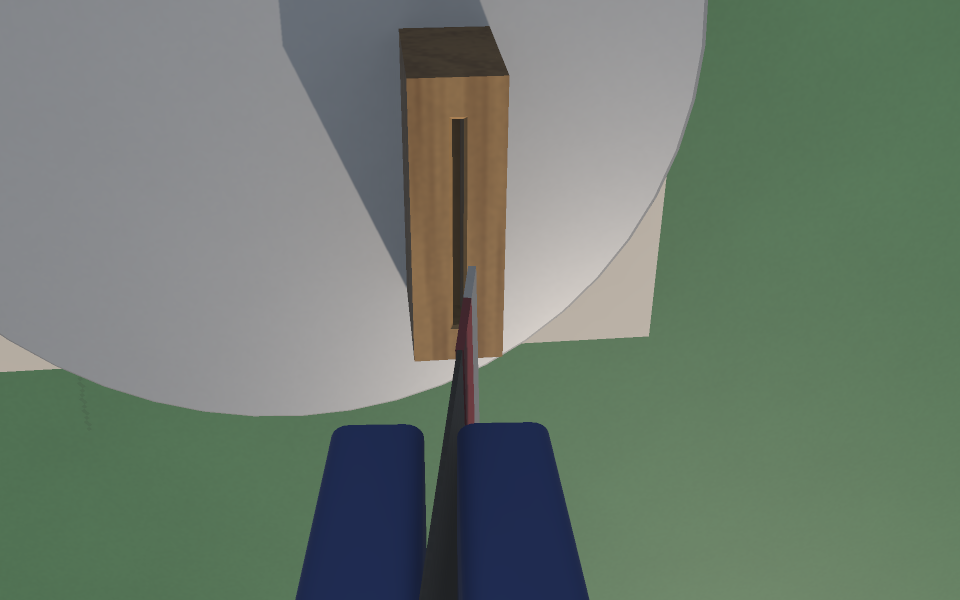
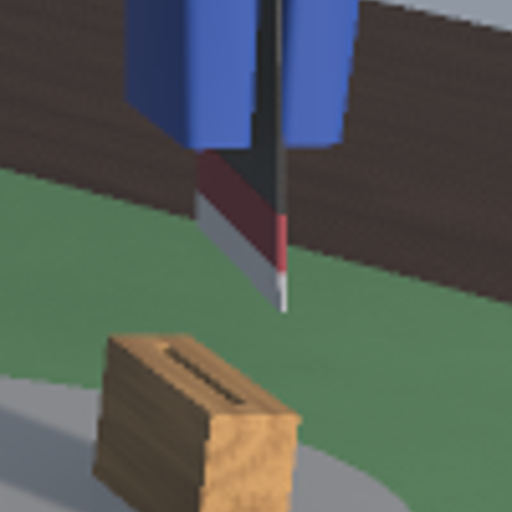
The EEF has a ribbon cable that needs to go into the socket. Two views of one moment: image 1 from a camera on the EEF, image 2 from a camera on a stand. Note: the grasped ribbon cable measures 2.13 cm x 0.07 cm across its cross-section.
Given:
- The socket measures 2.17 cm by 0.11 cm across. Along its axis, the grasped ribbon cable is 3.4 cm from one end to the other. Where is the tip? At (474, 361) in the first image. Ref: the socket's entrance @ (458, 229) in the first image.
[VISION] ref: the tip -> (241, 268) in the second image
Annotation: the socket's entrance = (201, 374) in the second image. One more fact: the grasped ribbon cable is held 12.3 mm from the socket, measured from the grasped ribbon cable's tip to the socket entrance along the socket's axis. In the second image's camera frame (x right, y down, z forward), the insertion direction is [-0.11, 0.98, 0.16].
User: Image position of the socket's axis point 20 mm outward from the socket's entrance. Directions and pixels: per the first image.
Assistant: (482, 347)
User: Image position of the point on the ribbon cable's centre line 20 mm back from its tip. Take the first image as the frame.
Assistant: (449, 550)
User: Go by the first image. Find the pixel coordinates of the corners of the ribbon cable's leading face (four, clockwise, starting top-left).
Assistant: (468, 268), (476, 268), (479, 442), (472, 441)
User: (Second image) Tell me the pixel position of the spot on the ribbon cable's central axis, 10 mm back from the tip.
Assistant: (239, 172)
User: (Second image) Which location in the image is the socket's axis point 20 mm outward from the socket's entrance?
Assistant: (223, 174)
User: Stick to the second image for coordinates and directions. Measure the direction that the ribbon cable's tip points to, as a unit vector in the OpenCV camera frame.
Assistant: [0.03, 0.93, 0.36]
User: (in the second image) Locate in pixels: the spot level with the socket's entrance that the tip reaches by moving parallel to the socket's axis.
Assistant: (227, 392)
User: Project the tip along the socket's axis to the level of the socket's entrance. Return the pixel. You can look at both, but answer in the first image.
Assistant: (460, 289)
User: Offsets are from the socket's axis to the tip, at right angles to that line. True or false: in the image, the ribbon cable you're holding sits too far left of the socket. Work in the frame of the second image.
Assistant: False
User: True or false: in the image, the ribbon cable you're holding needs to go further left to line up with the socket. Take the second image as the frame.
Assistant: True
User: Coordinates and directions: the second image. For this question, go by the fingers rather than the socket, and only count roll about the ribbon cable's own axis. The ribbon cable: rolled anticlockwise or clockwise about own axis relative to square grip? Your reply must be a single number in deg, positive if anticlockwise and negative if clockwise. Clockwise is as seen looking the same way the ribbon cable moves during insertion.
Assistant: 2
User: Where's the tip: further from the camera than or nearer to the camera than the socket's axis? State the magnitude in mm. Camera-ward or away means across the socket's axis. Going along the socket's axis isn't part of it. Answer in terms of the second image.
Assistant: Nearer, 6 mm
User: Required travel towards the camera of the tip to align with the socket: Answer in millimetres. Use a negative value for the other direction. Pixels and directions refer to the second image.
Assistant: -6
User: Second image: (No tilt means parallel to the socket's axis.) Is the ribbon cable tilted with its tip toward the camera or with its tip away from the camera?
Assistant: It's tilted 13° with its tip away from the camera.
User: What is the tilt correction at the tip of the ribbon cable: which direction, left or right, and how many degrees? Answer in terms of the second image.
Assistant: Left, 7°
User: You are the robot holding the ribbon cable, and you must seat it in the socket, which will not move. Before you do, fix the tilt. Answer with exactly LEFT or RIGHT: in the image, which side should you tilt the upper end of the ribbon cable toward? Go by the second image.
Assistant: RIGHT
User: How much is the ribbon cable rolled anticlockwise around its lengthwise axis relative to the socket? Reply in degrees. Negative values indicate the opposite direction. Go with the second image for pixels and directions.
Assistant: 1
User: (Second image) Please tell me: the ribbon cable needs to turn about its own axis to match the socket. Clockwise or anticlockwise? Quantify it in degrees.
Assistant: Clockwise, 1°
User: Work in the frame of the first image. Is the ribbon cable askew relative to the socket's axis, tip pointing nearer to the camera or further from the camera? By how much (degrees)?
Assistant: Nearer, 7°
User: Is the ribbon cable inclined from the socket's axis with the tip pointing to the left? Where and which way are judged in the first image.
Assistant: No
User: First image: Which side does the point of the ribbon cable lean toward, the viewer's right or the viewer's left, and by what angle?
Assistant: The viewer's right, 13°
